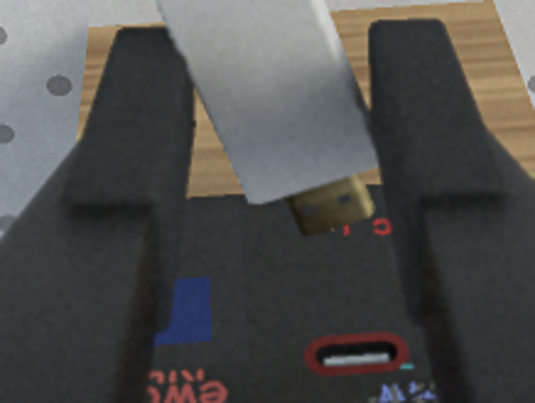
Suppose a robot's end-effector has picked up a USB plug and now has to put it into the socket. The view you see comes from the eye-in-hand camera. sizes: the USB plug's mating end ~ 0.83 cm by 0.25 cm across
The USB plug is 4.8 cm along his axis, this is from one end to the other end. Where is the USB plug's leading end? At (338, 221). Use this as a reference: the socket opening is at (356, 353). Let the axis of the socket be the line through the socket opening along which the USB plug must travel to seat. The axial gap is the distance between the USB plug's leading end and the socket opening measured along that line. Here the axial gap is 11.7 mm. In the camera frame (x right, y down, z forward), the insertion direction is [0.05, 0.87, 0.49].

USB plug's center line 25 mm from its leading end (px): (251, 24)
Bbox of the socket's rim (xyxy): [315, 340, 398, 367]
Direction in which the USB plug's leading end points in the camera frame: [0.36, 0.86, 0.36]
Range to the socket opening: 14.2 cm
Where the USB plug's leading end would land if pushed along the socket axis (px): (339, 301)
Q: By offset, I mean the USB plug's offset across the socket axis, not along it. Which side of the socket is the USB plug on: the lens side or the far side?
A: the far side
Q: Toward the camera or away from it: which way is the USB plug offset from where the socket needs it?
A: Away
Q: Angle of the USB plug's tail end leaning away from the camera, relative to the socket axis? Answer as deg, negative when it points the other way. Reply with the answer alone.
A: 5.5
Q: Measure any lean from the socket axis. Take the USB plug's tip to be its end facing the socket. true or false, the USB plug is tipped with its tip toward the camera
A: true
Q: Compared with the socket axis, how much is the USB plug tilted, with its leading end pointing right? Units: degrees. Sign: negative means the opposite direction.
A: 18.7
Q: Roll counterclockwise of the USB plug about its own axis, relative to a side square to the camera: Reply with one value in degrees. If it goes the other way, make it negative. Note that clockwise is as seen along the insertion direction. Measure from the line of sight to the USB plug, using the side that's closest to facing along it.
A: -11.7
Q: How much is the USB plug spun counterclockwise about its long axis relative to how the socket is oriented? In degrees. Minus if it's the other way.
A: -1.8
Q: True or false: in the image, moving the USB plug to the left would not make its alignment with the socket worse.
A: False
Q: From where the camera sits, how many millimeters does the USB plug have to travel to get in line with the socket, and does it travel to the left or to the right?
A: 2 mm, to the right
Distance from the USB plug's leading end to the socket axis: 7 mm
